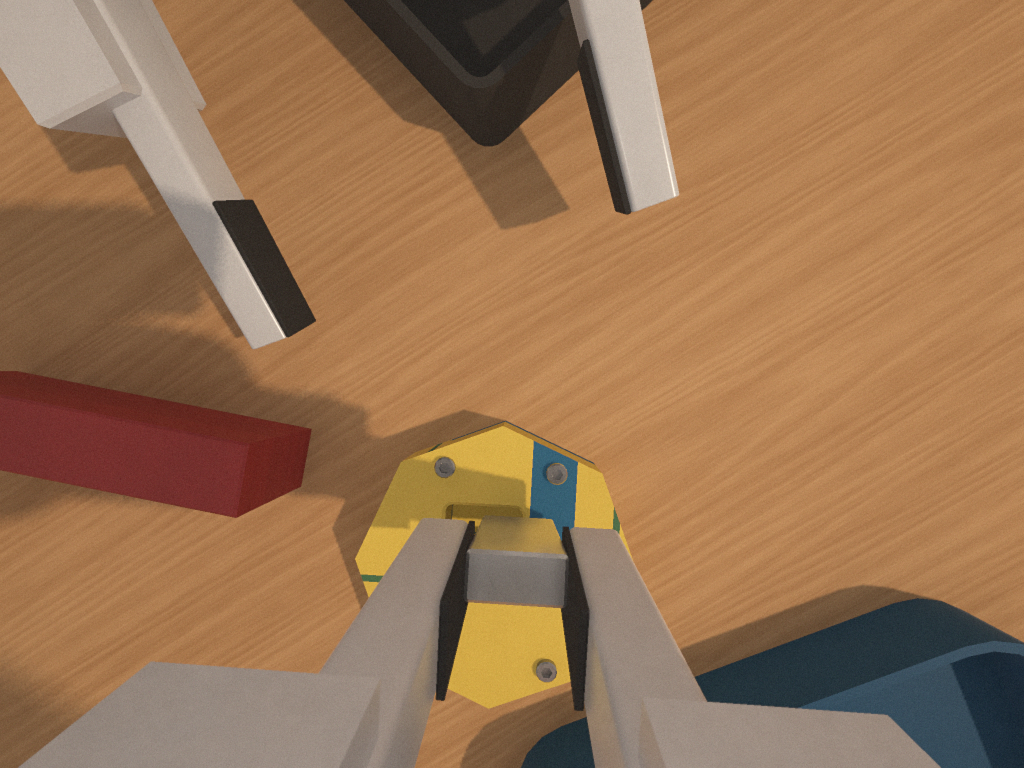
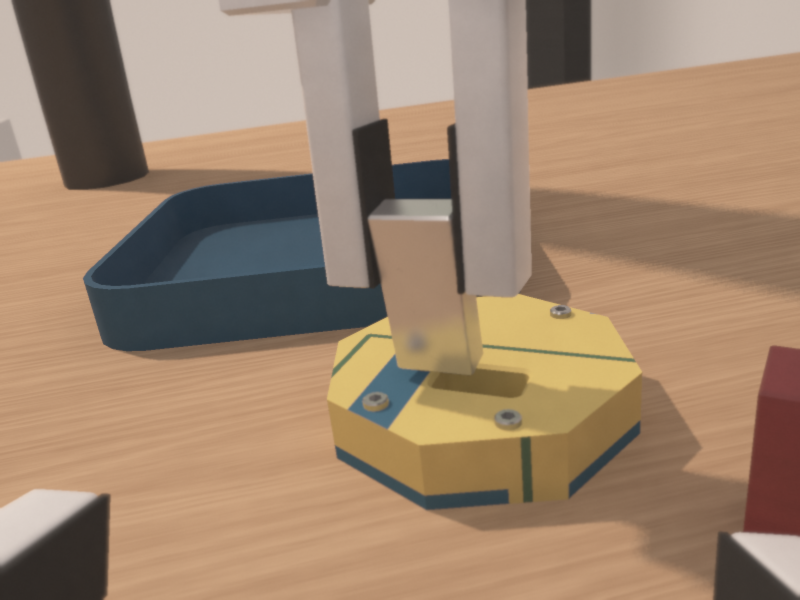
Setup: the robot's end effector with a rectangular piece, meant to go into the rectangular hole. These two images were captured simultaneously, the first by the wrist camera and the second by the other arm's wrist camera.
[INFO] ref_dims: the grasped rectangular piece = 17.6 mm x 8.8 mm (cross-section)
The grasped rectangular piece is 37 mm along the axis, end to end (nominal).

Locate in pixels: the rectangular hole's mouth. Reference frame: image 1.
(482, 528)
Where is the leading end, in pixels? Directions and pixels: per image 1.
(517, 534)
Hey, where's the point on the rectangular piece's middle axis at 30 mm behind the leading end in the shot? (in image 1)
(516, 567)
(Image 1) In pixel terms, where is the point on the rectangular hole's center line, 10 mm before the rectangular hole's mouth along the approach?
(479, 542)
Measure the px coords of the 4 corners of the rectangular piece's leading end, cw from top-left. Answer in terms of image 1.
(485, 517), (550, 521), (549, 552), (483, 548)
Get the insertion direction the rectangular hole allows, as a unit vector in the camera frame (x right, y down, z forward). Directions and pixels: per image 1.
[0.03, -0.01, 1.00]
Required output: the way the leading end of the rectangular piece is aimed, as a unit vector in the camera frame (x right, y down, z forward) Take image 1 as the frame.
[0.02, 0.12, 0.99]
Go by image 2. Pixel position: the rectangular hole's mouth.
(480, 378)
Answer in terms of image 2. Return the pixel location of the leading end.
(440, 361)
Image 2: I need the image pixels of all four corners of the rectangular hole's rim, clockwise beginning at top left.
(445, 361), (531, 370), (518, 396), (428, 385)
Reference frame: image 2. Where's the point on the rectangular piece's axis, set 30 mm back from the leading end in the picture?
(420, 240)
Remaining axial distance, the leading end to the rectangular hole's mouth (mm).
3.1 mm
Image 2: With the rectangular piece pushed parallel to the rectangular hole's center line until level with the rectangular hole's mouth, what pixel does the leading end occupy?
(442, 373)
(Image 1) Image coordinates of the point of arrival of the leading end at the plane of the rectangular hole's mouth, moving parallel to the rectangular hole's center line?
(517, 530)
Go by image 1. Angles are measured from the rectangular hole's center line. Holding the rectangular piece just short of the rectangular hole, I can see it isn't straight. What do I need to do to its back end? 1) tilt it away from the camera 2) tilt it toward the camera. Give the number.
1
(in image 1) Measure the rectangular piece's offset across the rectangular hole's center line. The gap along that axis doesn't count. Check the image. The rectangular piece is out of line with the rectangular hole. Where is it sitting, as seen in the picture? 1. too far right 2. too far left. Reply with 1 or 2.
1
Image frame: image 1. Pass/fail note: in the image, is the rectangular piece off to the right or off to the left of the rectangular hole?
Off to the right
